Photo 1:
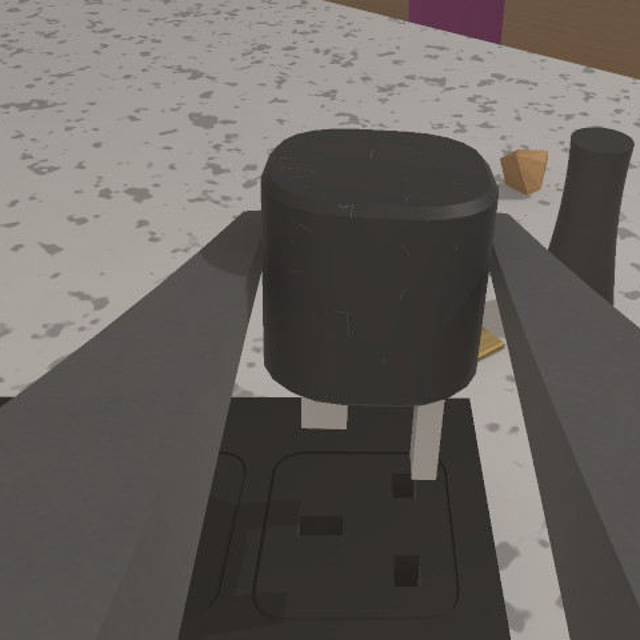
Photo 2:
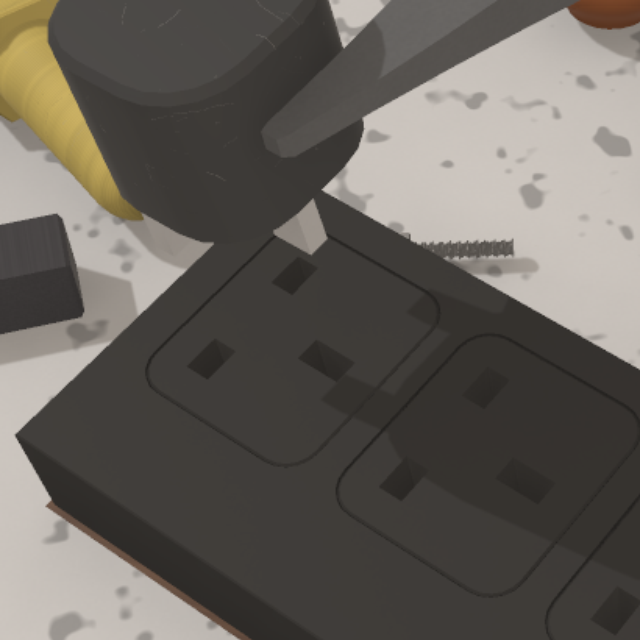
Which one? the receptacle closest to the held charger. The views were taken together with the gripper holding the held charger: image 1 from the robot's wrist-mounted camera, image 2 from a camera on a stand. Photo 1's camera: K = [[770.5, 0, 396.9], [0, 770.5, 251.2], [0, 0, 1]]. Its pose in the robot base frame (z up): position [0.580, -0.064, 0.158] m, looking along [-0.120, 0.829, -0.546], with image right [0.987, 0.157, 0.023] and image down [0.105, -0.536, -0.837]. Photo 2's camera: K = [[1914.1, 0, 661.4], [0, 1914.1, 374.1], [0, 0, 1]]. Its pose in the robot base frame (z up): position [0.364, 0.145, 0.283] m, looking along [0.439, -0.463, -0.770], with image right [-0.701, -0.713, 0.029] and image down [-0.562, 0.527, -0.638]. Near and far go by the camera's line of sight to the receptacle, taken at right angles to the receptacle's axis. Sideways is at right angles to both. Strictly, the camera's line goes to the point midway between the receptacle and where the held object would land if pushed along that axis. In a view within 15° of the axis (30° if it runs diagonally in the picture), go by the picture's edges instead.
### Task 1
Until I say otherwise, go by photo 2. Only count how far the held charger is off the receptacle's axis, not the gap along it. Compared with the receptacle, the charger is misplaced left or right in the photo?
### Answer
Right
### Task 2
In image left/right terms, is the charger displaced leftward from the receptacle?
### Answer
No
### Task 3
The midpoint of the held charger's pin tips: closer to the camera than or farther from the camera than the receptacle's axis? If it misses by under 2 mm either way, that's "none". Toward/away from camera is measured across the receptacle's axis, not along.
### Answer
farther
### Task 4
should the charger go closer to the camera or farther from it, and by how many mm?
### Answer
closer to the camera, 3.4 mm
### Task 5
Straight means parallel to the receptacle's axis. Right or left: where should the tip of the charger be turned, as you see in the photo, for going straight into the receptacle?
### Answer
left
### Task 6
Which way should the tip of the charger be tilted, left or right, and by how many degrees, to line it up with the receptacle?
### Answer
Left, 2.3 degrees
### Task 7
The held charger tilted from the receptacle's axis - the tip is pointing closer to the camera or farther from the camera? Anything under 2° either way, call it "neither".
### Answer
neither
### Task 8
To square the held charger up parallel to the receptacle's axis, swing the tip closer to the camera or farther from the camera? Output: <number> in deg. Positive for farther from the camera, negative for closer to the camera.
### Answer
1.3
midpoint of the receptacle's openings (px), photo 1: (357, 525)
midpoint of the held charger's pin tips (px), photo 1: (366, 424)
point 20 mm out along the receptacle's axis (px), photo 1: (357, 448)
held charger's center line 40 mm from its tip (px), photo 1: (377, 220)
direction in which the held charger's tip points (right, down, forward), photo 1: [-0.06, 0.90, 0.43]
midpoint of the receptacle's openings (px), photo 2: (294, 340)
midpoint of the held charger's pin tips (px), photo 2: (267, 220)
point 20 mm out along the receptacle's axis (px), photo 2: (271, 270)
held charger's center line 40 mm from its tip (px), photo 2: (200, 45)
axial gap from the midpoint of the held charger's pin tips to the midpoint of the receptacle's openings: 28.5 mm
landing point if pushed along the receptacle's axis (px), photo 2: (300, 322)
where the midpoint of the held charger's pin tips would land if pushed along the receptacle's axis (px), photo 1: (366, 539)
